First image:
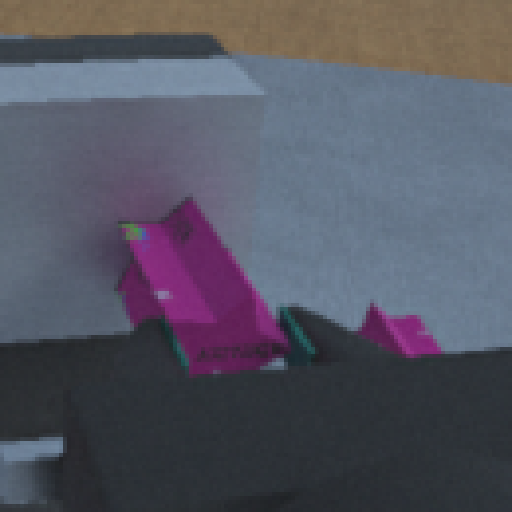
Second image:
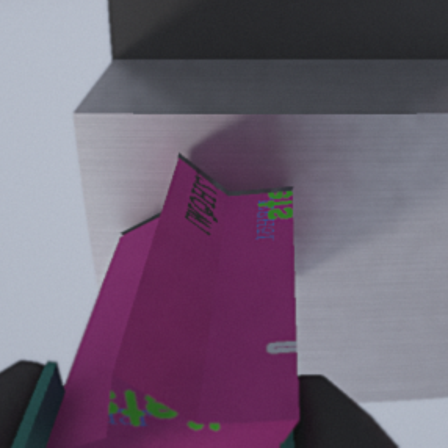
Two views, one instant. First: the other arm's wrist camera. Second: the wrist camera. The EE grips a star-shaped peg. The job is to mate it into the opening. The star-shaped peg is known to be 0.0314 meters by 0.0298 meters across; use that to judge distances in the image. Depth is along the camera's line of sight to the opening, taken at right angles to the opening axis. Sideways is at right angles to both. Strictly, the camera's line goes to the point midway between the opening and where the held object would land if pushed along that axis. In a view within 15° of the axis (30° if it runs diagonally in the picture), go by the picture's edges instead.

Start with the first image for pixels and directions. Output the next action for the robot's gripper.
It's lined up and straight, so push it straight in.
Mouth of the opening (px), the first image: [167, 253]
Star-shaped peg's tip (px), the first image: [169, 255]
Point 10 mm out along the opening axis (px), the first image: [177, 270]
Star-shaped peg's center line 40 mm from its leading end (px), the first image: [213, 333]
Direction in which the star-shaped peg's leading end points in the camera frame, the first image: [-0.17, -0.52, 0.84]
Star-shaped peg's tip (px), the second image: [213, 239]
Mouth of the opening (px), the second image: [214, 235]
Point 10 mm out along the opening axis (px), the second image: [209, 269]
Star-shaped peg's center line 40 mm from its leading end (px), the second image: [186, 412]
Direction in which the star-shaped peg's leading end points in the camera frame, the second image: [0.00, -0.31, 0.95]
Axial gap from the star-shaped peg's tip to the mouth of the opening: 1.3 mm
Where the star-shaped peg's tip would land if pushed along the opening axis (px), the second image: [214, 235]
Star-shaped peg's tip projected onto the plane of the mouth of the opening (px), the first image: [167, 253]
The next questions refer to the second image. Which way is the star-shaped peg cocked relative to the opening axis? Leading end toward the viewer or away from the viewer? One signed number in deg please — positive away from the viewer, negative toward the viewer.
0
